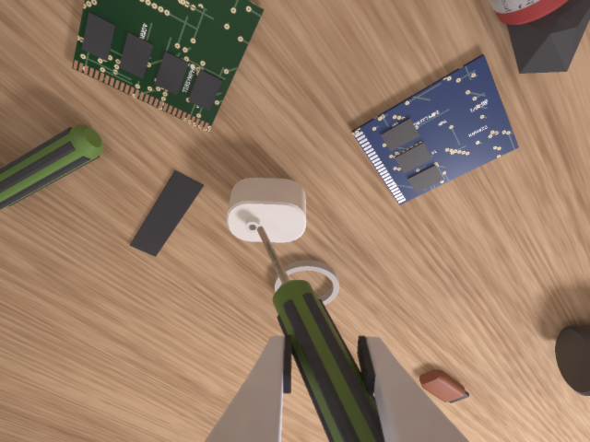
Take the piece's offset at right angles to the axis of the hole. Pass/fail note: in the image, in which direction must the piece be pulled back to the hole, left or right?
Left
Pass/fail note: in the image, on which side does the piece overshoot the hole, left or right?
Right
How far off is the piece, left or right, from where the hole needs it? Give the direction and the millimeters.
3 mm right
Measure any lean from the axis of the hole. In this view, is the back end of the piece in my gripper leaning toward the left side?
No
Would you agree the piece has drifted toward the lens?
Yes
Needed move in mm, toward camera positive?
-9 mm
